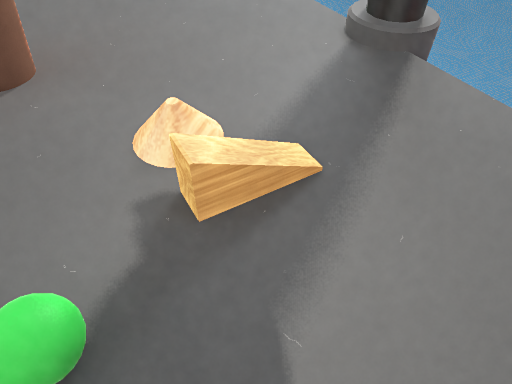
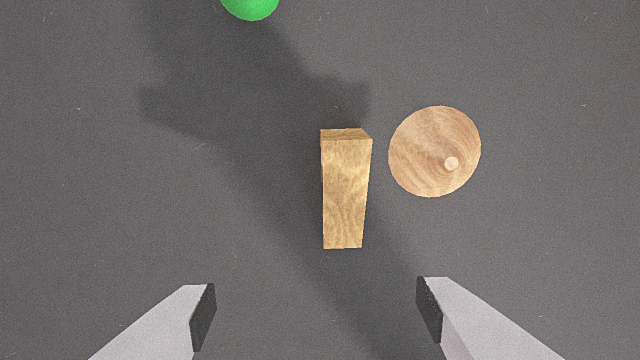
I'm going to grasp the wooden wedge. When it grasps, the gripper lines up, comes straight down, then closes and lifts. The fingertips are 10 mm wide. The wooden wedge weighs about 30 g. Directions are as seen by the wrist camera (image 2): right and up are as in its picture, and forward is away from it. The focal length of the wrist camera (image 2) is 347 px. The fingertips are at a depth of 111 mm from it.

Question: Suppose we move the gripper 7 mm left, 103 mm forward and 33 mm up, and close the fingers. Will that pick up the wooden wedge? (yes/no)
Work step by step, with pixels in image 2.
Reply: Open fingertips: (255, 186) and (358, 183)
Their height above the table: 19 mm
Way in: a finger hits the wooden wedge at (362, 181).
Answer: no
